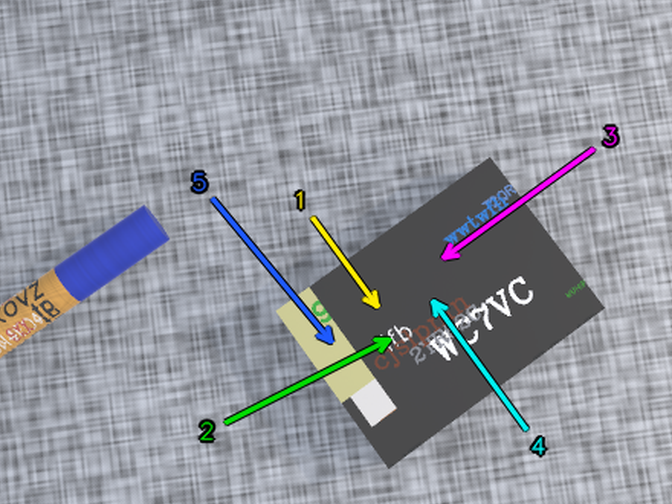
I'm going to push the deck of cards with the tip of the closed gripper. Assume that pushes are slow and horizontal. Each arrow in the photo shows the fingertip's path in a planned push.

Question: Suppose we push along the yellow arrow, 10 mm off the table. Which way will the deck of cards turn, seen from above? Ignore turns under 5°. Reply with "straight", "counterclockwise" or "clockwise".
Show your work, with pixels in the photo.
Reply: The push goes from [313, 218] to [376, 305].
In the photo, it goes mostly down.
The center of mass is at [437, 311].
The push's line passes left of the center of mass.
Pushing down, left of the center of mass, turns it counterclockwise.
Answer: counterclockwise
